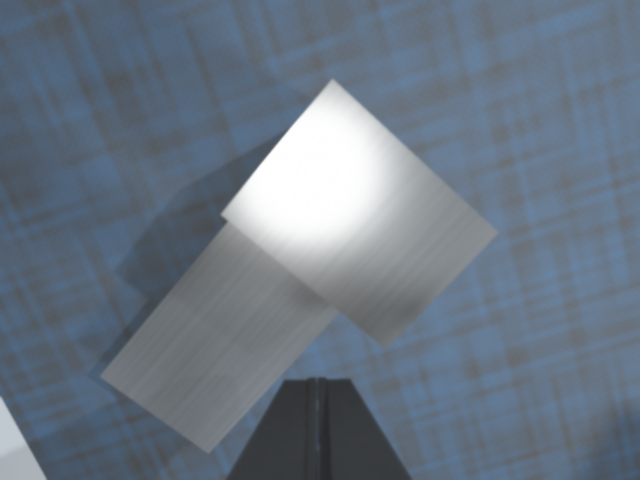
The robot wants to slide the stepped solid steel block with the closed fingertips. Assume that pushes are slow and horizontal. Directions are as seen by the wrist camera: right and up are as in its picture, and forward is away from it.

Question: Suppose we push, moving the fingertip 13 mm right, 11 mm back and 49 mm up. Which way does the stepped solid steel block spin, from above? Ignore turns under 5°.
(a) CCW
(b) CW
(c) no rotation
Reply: a
